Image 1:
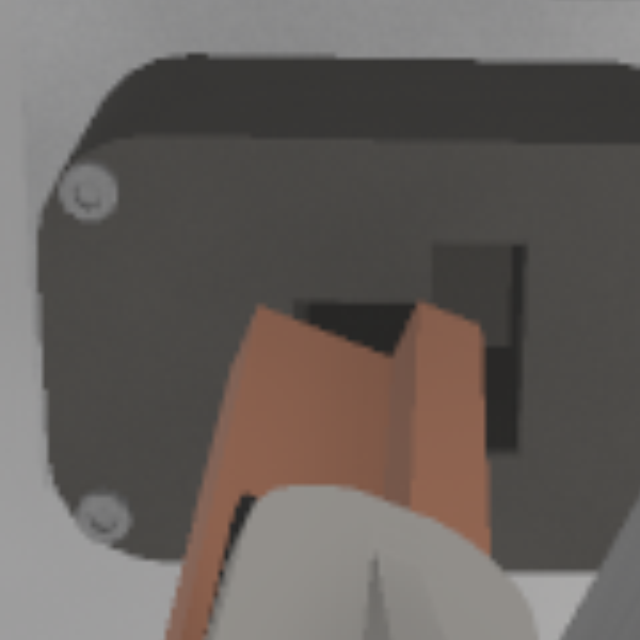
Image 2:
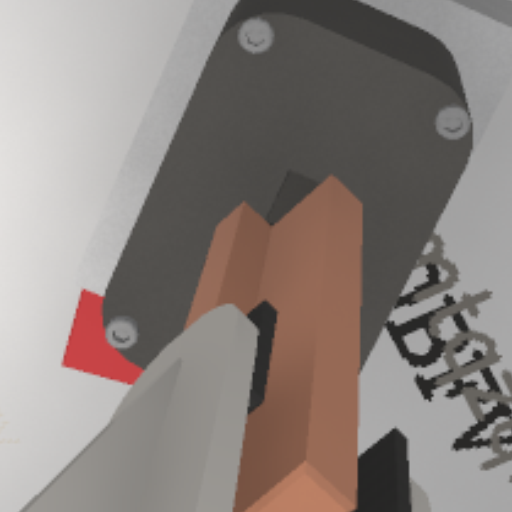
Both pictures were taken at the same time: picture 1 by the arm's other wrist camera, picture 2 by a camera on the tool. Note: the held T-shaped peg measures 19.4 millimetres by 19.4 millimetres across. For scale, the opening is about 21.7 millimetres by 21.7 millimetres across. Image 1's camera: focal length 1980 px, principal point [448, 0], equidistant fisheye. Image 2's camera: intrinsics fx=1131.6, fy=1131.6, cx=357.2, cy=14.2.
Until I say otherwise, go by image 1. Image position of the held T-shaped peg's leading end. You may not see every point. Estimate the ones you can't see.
[342, 373]
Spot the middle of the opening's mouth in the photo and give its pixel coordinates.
[406, 350]
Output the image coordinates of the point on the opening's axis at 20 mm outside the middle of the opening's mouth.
[402, 442]
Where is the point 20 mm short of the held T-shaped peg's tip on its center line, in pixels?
[331, 471]
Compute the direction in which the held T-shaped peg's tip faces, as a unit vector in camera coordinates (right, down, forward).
[0.00, -0.23, 0.97]
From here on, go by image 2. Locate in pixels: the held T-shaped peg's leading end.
[303, 226]
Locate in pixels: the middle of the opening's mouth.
[289, 238]
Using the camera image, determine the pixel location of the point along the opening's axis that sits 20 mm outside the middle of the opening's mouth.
[280, 296]
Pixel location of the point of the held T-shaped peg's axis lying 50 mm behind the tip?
[278, 408]
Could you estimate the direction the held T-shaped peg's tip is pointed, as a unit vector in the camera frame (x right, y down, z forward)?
[0.01, -0.24, 0.97]
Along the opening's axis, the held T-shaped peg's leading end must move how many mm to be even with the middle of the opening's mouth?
6.5 mm
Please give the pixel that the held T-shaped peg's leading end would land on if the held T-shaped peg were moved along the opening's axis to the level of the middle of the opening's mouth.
[305, 209]
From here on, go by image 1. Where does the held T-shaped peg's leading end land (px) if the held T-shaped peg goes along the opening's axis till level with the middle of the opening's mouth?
[346, 345]
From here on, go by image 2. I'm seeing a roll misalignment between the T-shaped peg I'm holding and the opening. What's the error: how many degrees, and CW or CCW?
22.0° CW
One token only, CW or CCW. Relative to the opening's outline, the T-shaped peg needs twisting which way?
CCW
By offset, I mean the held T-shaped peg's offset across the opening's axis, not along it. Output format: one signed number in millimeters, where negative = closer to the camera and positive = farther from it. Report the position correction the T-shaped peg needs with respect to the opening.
5.4
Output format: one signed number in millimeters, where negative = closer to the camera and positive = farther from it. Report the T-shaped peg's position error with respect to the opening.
-5.4
